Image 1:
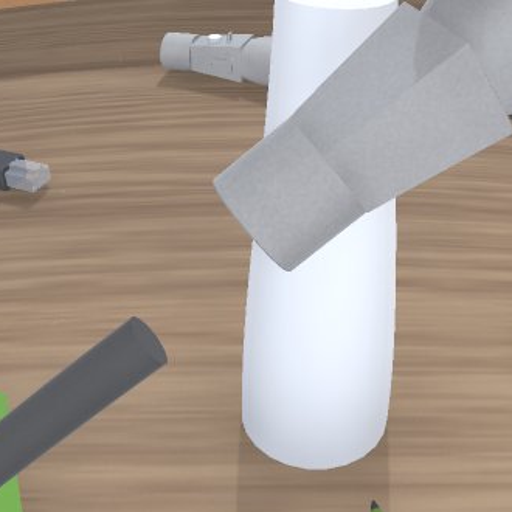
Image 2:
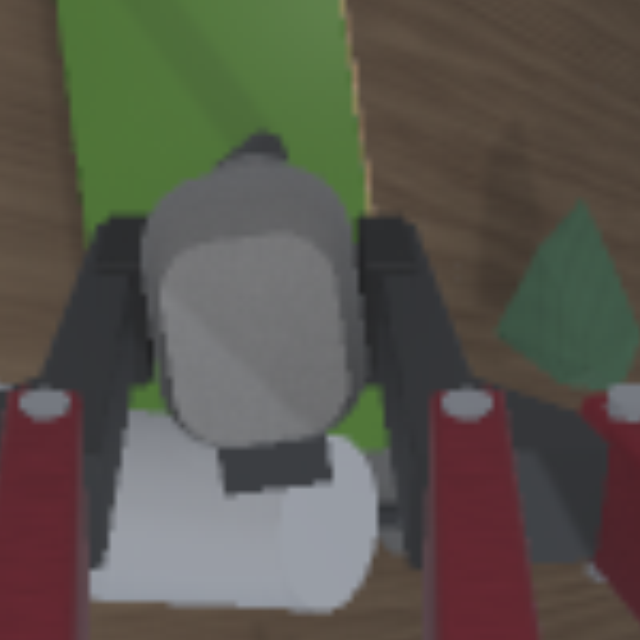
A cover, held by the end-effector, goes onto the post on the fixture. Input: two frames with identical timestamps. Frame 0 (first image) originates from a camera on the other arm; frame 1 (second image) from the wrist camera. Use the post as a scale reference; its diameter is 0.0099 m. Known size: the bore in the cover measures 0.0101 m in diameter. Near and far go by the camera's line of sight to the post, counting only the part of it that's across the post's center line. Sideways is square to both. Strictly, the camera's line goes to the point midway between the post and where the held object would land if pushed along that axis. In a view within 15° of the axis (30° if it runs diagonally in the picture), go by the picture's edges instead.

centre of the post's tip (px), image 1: (149, 340)
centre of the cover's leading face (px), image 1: (251, 226)
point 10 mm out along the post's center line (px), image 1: (196, 306)
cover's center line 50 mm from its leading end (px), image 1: (491, 42)
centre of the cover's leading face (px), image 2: (255, 218)
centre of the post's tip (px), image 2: (238, 182)
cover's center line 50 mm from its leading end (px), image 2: (254, 274)
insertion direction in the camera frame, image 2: [0.07, 0.08, 0.99]
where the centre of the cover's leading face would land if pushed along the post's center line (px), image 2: (265, 201)
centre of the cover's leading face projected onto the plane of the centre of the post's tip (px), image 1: (130, 314)
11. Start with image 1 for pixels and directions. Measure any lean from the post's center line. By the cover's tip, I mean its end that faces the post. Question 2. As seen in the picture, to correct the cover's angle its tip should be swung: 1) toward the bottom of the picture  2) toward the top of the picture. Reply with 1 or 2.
2
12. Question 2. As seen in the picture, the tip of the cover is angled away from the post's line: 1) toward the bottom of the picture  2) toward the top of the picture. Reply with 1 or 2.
1
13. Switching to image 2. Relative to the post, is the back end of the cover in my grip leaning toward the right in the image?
Yes
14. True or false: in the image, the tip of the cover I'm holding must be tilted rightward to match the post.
True
